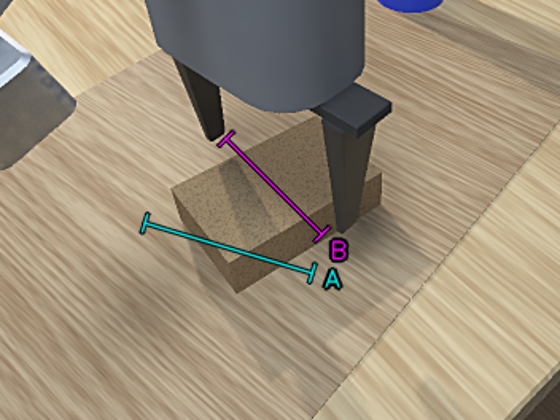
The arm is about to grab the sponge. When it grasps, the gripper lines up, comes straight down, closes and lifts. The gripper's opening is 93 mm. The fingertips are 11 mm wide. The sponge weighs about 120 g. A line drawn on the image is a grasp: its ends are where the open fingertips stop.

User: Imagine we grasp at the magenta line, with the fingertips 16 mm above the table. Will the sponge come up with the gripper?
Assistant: Yes.
